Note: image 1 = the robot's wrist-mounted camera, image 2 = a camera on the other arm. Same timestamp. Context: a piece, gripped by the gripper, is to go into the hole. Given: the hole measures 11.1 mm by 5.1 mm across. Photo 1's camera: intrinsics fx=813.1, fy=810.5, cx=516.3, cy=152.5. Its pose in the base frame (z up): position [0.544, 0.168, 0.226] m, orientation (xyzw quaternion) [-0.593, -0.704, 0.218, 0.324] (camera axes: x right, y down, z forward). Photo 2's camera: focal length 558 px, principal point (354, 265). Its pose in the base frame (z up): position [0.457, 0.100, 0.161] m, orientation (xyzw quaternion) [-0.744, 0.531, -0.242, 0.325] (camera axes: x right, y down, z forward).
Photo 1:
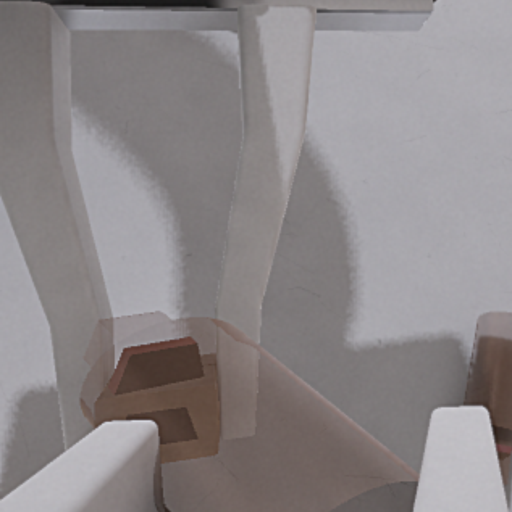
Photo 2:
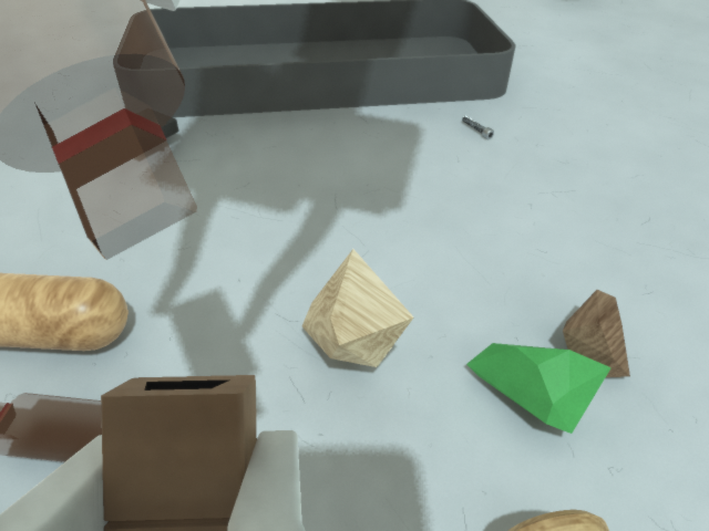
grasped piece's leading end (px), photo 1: (127, 332)
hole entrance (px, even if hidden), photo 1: (157, 428)
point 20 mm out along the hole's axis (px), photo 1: (143, 472)
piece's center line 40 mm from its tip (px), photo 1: (289, 494)
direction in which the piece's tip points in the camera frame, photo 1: [-0.70, -0.24, 0.67]
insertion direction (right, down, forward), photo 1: [-0.33, 0.04, 0.94]
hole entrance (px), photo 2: (183, 384)
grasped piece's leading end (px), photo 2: (140, 229)
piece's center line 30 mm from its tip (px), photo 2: (44, 2)
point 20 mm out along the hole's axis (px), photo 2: (180, 227)
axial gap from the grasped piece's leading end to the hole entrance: 19 mm
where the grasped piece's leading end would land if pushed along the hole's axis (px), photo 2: (144, 426)
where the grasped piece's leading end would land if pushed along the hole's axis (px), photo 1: (143, 310)
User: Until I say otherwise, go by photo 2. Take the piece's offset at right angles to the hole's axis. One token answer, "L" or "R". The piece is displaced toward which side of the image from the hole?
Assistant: L
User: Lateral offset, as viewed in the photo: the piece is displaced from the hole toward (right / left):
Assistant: Left
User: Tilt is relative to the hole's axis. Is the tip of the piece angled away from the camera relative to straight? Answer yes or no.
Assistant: no
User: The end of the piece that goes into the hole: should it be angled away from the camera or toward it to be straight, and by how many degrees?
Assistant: Away from the camera, 25°
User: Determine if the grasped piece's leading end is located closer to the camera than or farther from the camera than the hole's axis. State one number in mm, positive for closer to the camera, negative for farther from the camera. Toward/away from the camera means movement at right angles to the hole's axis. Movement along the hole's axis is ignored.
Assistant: 17
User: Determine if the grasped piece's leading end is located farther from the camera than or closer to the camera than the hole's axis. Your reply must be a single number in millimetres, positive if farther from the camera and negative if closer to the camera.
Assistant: -17
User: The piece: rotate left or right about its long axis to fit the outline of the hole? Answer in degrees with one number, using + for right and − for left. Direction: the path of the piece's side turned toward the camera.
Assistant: 5
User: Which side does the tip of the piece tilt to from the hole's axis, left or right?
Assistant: right
